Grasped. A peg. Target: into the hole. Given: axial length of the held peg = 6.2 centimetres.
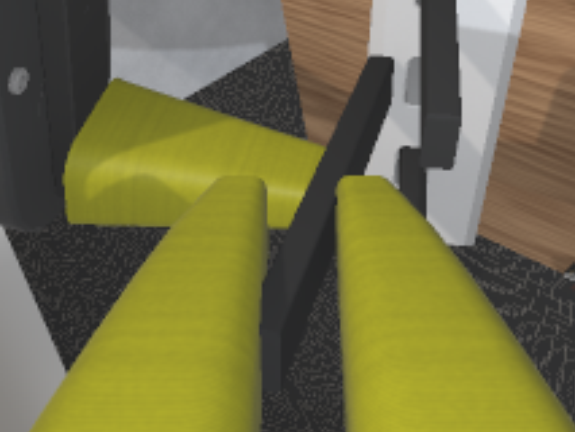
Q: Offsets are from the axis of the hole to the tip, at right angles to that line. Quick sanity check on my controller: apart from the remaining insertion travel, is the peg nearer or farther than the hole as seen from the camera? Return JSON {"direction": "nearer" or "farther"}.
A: {"direction": "nearer"}
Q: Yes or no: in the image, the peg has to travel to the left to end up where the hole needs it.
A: No
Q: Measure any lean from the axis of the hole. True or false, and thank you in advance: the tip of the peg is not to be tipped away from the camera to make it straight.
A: True
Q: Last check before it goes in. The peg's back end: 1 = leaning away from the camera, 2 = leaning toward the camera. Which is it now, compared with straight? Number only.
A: 2
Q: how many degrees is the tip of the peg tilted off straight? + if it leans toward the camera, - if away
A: -11°
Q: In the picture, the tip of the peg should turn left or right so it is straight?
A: left
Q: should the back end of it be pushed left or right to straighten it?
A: right
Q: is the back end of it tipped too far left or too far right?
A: left
